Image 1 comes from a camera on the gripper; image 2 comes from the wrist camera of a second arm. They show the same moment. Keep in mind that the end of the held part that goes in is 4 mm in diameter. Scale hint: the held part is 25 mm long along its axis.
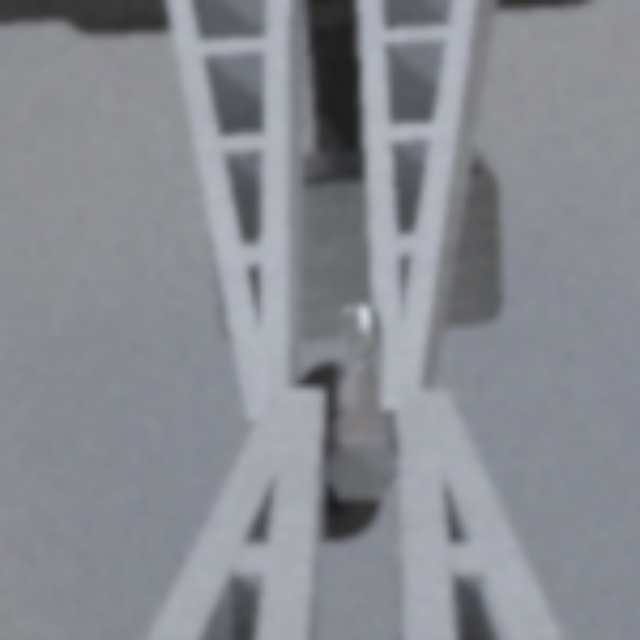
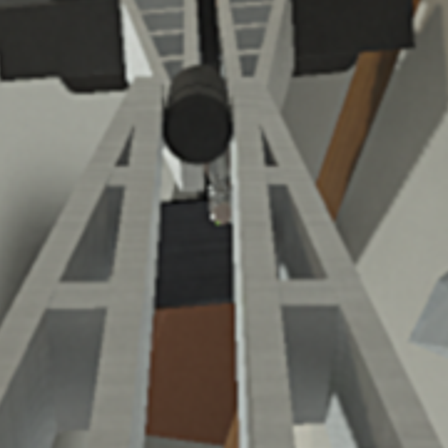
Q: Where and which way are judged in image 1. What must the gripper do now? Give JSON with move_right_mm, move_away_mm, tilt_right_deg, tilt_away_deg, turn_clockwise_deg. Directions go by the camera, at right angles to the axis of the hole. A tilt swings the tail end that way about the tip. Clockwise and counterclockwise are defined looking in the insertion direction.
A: {"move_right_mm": -2.3, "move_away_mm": 21.0, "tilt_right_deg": 0, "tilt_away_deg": -6, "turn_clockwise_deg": 0}
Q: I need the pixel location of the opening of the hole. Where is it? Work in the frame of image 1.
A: x=333, y=500
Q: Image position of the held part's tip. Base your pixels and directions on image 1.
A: x=360, y=322
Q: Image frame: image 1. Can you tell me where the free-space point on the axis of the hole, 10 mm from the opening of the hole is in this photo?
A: x=331, y=553
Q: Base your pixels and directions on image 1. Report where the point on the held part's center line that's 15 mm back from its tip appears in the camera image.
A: x=360, y=406
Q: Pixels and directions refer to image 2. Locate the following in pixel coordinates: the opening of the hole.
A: x=198, y=94
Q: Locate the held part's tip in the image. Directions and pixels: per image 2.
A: x=222, y=213
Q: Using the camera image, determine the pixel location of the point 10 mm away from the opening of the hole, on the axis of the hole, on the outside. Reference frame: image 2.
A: x=198, y=83
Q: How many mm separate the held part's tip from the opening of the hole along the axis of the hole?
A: 1.4 mm
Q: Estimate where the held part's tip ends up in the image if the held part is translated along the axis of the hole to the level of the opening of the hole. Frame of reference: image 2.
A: x=222, y=216
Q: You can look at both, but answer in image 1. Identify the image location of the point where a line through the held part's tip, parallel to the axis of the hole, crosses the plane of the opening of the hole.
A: x=361, y=316
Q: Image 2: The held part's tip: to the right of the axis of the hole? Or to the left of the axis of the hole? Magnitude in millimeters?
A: 3.3 mm right
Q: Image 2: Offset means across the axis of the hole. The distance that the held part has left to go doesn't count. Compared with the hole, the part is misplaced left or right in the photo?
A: Right
